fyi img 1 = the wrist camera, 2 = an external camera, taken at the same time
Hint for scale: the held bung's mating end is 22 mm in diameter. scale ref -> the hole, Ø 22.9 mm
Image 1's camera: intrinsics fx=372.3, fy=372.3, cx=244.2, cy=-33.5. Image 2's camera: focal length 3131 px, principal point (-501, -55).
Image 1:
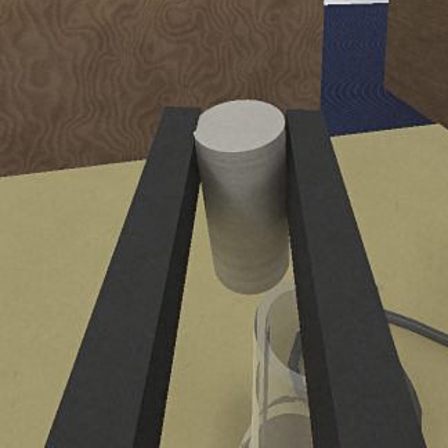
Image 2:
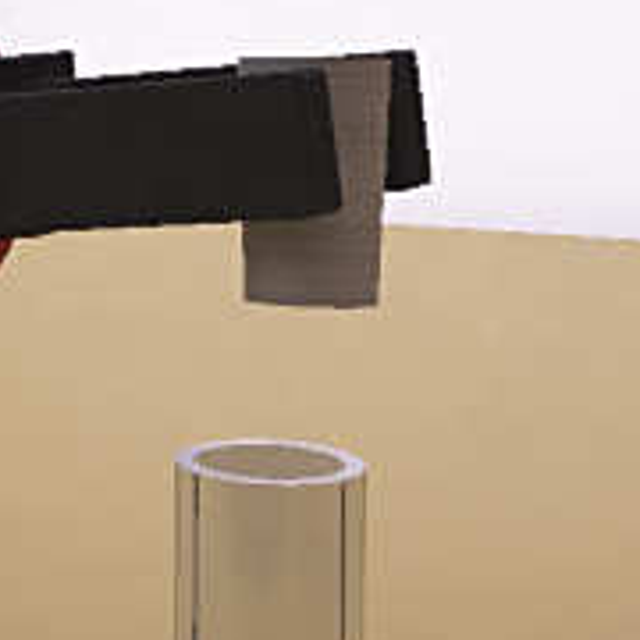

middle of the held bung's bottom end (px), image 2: (310, 302)
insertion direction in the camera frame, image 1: [-0.02, 0.99, 0.10]
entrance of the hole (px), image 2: (269, 461)
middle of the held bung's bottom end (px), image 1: (251, 256)
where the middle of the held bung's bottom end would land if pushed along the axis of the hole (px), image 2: (309, 441)
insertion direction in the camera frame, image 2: [0.01, 1.00, 0.08]
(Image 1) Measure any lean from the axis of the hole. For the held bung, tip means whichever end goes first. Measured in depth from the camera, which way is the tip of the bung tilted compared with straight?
Away from the camera
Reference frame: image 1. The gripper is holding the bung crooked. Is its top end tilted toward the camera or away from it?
toward
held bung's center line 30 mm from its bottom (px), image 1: (241, 154)
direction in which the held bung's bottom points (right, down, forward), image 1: [0.09, 0.99, 0.14]
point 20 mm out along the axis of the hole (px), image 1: (308, 262)
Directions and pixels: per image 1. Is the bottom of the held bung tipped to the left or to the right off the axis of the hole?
right
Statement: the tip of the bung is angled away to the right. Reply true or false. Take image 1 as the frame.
true
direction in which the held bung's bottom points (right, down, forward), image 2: [-0.02, 1.00, -0.03]
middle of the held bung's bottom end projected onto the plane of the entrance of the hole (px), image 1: (249, 330)
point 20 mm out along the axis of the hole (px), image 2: (270, 334)
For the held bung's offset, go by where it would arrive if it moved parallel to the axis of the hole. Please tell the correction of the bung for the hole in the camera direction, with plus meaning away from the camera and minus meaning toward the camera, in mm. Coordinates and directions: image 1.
+2.8 mm
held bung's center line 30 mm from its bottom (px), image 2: (313, 113)
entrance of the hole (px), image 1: (306, 328)
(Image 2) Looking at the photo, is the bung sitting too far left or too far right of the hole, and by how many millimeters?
Too far right, 6.0 mm
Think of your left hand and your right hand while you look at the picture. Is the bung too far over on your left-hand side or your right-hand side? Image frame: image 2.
It's too far over on the right-hand side.
